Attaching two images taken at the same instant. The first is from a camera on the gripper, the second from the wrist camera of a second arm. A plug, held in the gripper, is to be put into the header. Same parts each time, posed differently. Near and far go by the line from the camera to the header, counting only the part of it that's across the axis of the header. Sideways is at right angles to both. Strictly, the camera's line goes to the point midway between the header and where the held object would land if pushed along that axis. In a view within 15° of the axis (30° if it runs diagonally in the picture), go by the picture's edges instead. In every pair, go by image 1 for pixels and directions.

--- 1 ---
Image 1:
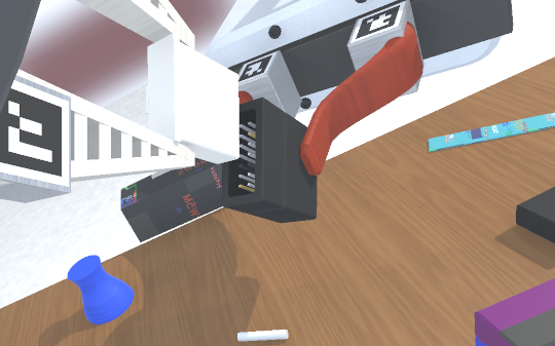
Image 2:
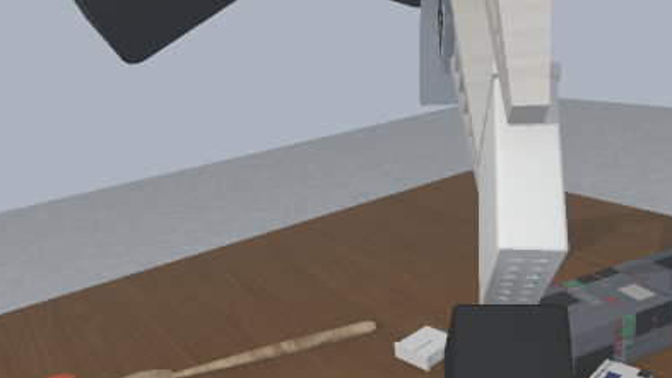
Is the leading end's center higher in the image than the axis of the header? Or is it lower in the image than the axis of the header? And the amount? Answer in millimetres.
higher, 6 mm
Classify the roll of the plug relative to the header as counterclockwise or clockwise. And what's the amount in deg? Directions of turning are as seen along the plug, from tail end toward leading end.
0 degrees
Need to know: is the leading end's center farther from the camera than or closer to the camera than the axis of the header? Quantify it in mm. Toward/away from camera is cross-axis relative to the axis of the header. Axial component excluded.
farther, 7 mm
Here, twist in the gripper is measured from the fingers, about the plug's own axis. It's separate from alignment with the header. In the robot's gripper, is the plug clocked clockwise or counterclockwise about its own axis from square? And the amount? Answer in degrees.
0 degrees

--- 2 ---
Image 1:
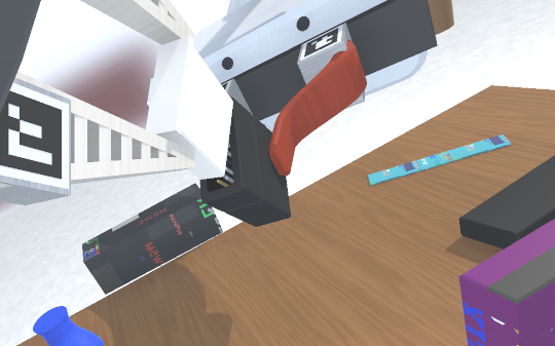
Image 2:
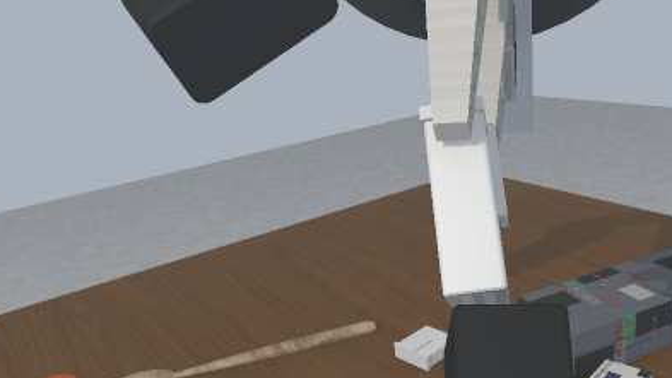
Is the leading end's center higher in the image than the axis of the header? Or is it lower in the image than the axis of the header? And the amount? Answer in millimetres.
higher, 2 mm
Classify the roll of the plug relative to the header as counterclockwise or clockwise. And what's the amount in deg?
clockwise, 10 degrees
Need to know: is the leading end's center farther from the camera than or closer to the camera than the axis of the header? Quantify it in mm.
closer, 1 mm
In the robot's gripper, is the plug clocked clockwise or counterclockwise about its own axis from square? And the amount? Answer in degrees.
clockwise, 1 degree

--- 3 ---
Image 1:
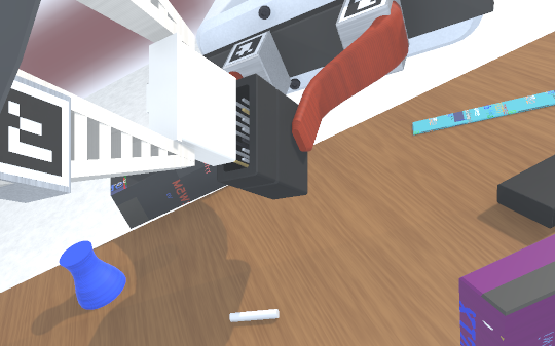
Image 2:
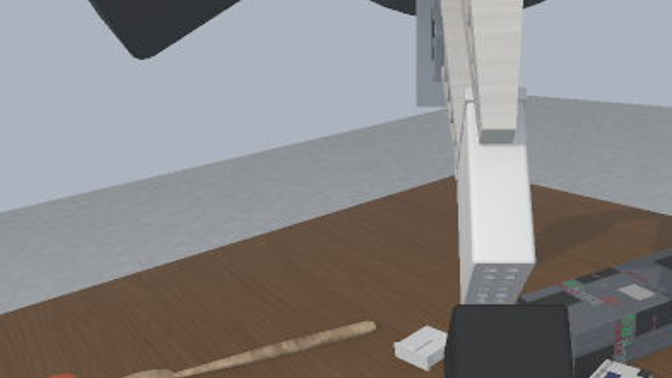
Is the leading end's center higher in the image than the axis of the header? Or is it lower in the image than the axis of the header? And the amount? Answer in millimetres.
0 mm
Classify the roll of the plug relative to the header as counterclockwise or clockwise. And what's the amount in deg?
0 degrees
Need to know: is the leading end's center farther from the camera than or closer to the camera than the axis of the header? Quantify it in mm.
0 mm
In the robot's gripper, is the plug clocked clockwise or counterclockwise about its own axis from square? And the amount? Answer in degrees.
0 degrees
